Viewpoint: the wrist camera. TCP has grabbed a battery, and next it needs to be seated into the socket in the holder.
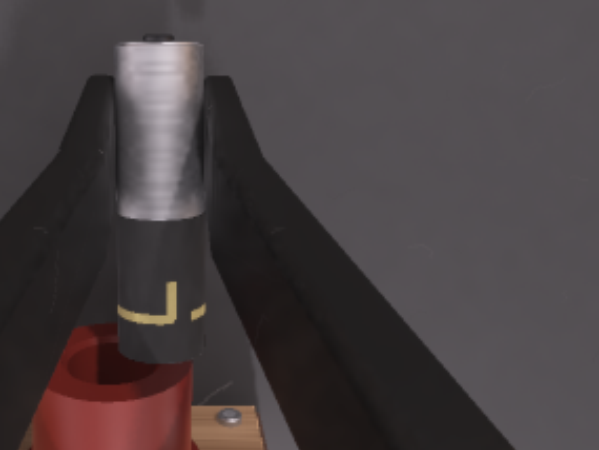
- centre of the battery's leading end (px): (161, 349)

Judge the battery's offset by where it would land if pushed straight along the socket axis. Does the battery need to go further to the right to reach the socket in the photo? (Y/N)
N

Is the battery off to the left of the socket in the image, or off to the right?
It's off to the right.
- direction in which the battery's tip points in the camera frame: [0.01, 1.00, 0.08]
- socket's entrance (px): (111, 358)
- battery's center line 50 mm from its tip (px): (158, 43)
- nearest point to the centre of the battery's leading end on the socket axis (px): (111, 345)

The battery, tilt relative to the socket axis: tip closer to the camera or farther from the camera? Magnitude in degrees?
closer, 7°

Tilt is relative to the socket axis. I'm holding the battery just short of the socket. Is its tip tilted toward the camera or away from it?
Toward the camera.
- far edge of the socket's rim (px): (113, 338)
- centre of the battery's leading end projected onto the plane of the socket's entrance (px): (161, 362)
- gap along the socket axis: 0.23 cm
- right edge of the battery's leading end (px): (205, 348)

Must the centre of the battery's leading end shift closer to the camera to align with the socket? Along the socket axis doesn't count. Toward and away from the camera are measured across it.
no

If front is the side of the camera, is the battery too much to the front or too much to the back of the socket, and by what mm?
Too much to the front, 1.4 mm.
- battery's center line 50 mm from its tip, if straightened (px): (163, 44)
